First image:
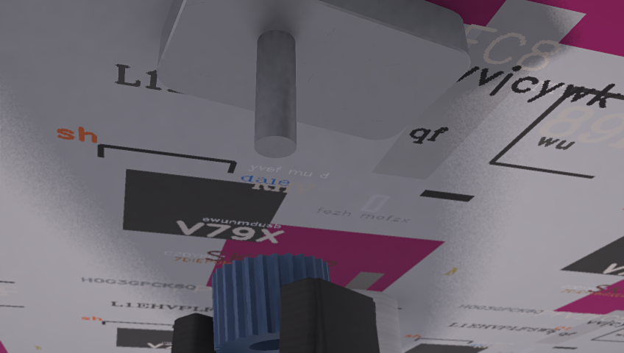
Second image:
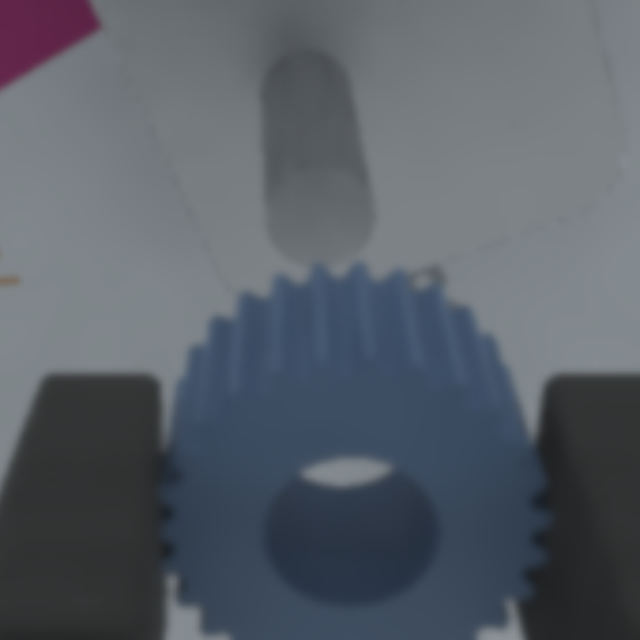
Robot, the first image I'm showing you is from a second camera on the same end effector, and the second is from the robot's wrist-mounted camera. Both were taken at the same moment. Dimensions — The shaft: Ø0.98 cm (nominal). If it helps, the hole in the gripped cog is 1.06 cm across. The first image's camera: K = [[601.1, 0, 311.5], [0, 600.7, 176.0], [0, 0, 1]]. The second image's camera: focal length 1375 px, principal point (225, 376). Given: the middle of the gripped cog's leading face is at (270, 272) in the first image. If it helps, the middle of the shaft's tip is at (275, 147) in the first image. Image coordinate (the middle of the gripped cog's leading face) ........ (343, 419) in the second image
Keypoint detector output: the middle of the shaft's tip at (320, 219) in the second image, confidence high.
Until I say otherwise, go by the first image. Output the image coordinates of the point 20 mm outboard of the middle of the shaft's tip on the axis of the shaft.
(274, 227)
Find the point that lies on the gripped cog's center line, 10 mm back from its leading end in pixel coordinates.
(274, 321)
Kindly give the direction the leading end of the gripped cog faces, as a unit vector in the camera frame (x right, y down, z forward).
[-0.11, -0.89, 0.44]
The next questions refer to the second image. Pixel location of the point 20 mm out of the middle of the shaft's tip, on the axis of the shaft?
(333, 333)
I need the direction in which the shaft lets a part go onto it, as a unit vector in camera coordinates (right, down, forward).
[0.01, -0.53, 0.85]
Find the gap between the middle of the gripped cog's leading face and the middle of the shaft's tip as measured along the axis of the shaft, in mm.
30.4
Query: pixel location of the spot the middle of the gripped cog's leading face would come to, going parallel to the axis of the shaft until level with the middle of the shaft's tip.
(321, 228)
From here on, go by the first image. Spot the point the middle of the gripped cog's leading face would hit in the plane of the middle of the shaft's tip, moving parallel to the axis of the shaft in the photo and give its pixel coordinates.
(272, 146)
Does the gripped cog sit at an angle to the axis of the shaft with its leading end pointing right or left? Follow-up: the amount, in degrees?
5° left
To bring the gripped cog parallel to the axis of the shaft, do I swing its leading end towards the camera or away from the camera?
away
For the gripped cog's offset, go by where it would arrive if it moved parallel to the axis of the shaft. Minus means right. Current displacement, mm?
0.7 mm
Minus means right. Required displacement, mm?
-0.7 mm
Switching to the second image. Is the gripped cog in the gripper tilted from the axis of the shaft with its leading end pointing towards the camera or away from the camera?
away
